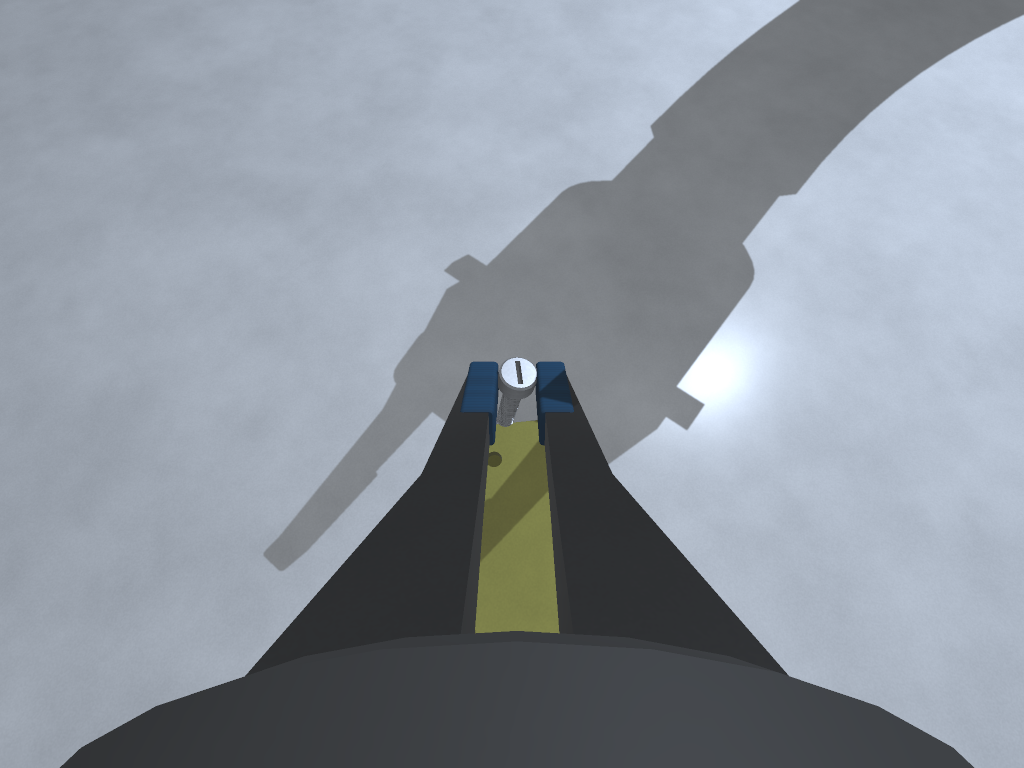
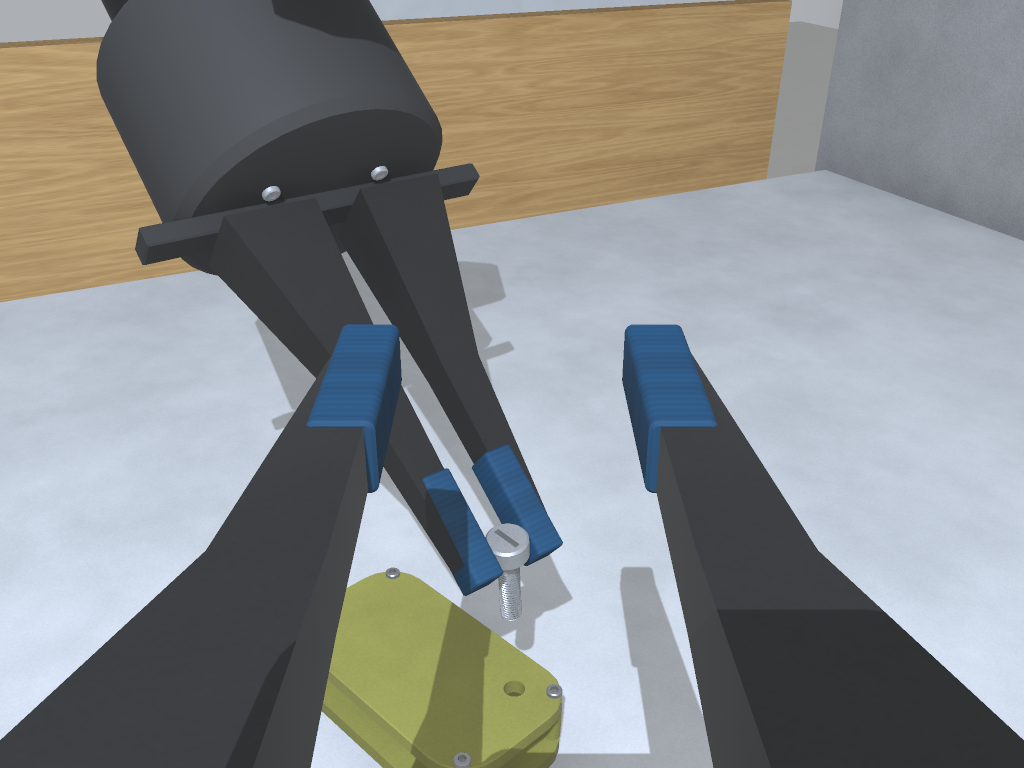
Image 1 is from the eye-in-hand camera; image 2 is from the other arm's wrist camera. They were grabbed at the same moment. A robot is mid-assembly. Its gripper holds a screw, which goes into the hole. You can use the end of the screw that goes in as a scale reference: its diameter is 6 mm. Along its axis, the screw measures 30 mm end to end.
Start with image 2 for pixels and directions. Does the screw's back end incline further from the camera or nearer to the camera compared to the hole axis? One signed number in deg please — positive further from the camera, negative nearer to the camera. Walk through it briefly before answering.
Leading end at (511, 613)
20 mm back along its center line: (508, 563)
If it were straight, that would be at (513, 554)
The difference has a component of 8.5 px nearer to the camera
At about 2.38 px/mm, that's 8.5 / 2.38 = 3.6 mm
Its back end leans asin(3.6 / 20) = 10° that way, so its leading end points further from the camera
=> -10

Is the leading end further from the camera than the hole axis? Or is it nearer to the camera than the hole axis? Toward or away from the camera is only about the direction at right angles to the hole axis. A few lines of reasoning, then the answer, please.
Image 2: leading end at (511, 613), hole at (514, 688)
Image 1: leading end at (504, 419), hole at (494, 459)
Let g be the gap along the axis, d the offset away from image 2's camera, and s the offset to the right in image 2
s ≈ -1.5 mm
In image 2 it looks 19.7 mm out along the axis: 0.71 g + 0.71 d = 19.7
In image 1 it looks 12.7 mm out along the axis: 0.3 g - 0.63 d + 0.72 s = 12.7
Solving: g = 33.6 mm, d = -5.9 mm
=> nearer

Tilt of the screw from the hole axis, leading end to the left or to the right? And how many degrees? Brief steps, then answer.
Leading end at (511, 613)
20 mm back along its center line: (508, 563)
If it were straight, that would be at (513, 554)
The difference has a component of 4.3 px to the left
At about 3.82 px/mm, that's 4.3 / 3.82 = 1.1 mm
Its back end leans asin(1.1 / 20) = 3° that way, so its leading end points to the right
=> right, 3°
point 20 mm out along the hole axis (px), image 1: (491, 442)
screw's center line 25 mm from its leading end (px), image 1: (516, 380)
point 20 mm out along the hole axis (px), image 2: (516, 636)
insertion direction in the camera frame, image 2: [-0.02, 0.88, 0.47]
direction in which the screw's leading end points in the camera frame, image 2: [0.04, 0.78, 0.62]
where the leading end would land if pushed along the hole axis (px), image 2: (508, 703)
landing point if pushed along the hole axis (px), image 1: (506, 450)

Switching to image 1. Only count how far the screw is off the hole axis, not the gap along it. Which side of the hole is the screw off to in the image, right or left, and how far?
Right, 5.4 mm

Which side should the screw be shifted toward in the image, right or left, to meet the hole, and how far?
Left, 5.4 mm
